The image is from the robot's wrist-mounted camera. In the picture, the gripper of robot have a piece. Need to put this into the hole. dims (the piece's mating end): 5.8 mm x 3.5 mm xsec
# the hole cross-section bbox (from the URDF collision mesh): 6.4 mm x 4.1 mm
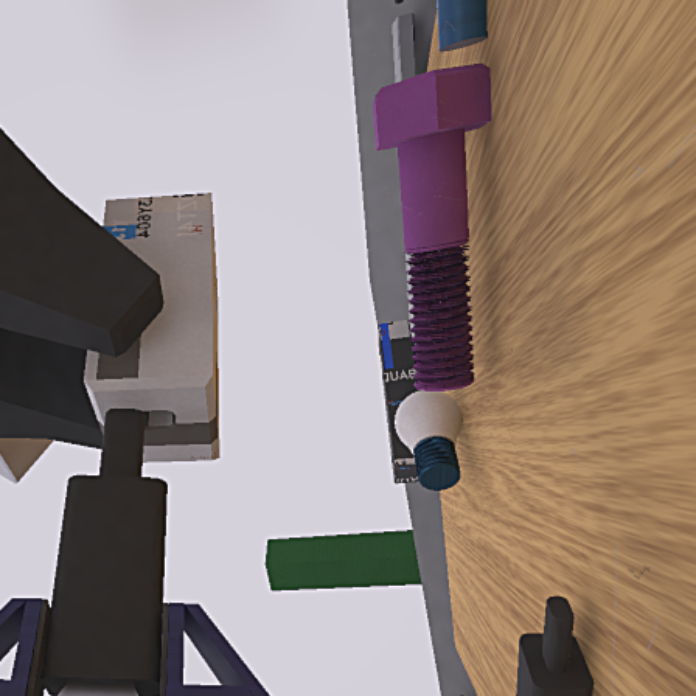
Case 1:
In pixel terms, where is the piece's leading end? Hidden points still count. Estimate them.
(125, 415)
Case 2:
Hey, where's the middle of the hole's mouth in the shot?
(154, 419)
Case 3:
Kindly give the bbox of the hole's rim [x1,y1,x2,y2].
[132, 411, 175, 428]
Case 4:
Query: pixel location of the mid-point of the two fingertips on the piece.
(107, 613)
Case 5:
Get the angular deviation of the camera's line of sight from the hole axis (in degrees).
55
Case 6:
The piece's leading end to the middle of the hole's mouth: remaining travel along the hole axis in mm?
0.2 mm
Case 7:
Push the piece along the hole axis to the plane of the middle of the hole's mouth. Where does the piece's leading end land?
(125, 414)
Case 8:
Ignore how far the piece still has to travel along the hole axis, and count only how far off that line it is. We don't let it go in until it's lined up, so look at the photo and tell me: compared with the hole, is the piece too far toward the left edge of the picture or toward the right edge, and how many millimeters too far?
Toward the left edge, 4.2 mm
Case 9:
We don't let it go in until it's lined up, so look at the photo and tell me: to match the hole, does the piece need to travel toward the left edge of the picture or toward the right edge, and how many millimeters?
Toward the right edge, 4.2 mm
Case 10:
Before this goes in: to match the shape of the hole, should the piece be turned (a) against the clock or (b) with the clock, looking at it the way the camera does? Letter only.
a
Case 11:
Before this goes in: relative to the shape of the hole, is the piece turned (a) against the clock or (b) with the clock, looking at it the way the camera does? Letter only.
b
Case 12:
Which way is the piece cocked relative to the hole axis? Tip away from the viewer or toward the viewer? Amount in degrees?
2° away
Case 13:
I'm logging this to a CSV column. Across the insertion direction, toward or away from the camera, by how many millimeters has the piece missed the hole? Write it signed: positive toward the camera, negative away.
0.9
